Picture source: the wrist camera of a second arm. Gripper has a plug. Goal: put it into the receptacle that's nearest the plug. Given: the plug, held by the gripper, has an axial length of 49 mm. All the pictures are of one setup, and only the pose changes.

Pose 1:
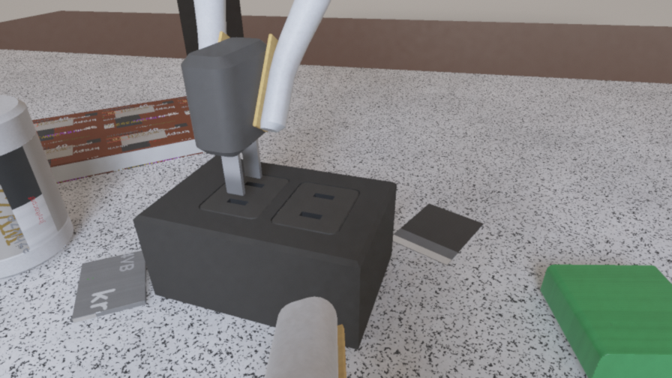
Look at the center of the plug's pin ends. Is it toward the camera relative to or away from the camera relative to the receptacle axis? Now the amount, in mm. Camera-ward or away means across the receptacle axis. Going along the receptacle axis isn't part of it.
0.0 mm
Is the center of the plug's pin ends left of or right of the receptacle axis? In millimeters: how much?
0.0 mm
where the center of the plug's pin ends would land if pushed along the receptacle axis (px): [246, 193]
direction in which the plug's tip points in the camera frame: [0.01, 0.86, 0.50]

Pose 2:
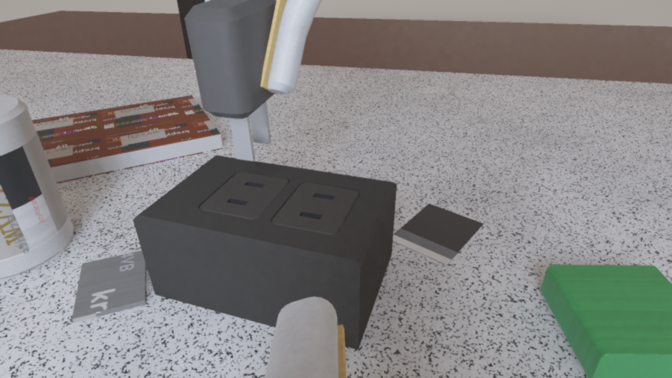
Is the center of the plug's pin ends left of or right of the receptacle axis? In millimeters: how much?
4.6 mm right
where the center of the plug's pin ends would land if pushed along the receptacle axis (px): [259, 192]
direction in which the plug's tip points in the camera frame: [0.03, 0.84, 0.54]

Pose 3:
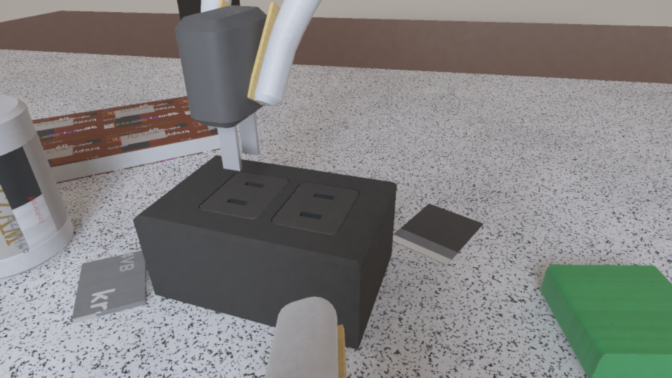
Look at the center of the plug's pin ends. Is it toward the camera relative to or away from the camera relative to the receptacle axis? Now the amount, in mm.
0.2 mm toward
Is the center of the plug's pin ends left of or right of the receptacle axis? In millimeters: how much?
0.1 mm right
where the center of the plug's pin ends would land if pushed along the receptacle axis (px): [246, 193]
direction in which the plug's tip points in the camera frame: [0.01, 0.86, 0.50]

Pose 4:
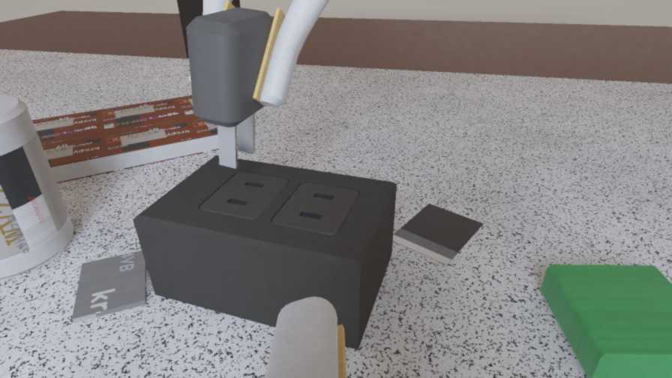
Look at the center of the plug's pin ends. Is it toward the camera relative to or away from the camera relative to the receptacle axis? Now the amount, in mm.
4.2 mm away
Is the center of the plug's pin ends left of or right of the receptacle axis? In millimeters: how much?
1.3 mm left
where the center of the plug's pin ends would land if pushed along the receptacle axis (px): [241, 187]
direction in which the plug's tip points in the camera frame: [-0.09, 0.86, 0.51]

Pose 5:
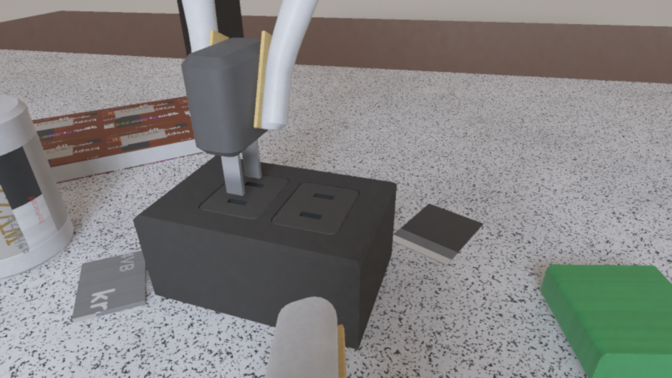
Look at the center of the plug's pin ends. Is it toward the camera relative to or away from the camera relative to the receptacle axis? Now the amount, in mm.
0.4 mm away
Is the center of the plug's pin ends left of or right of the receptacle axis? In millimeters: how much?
0.1 mm left
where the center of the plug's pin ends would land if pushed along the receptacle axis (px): [245, 192]
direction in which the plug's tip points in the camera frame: [0.01, 0.86, 0.50]

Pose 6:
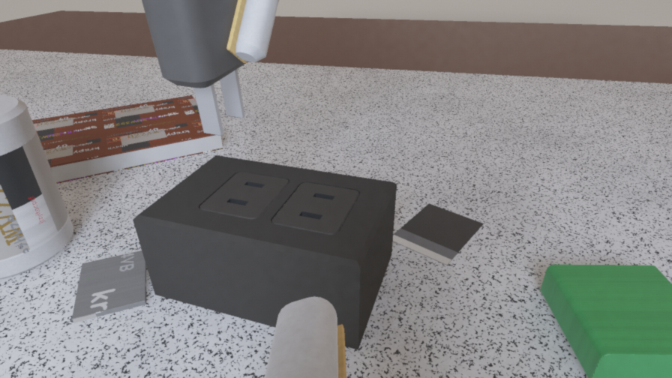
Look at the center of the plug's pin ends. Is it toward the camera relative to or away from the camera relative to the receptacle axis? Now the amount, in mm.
3.5 mm toward
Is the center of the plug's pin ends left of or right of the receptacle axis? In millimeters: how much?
3.8 mm left
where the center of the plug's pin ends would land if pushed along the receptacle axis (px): [236, 199]
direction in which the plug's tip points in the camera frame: [0.04, 0.82, 0.57]

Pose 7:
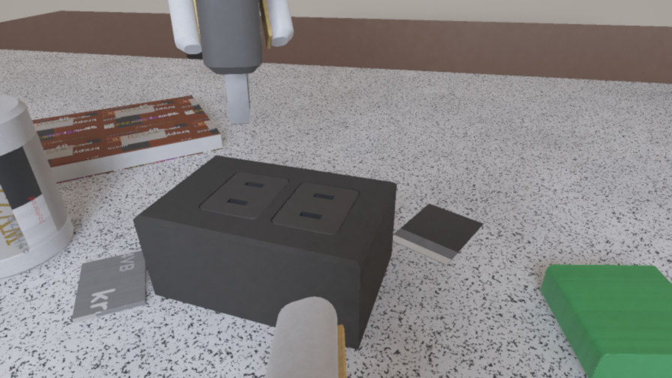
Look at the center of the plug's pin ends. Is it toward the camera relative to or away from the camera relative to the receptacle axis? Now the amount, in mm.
1.6 mm away
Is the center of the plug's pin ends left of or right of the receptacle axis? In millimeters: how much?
1.5 mm right
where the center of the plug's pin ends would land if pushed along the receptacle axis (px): [250, 190]
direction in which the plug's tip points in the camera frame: [-0.02, 0.86, 0.51]

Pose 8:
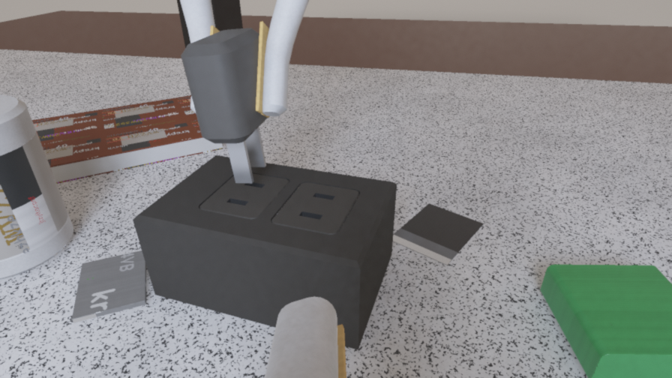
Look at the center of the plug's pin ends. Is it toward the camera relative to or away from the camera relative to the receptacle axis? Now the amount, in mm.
3.5 mm away
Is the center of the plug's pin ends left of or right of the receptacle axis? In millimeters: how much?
2.7 mm right
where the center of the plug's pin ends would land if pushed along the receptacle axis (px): [253, 187]
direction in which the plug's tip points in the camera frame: [0.10, 0.87, 0.47]
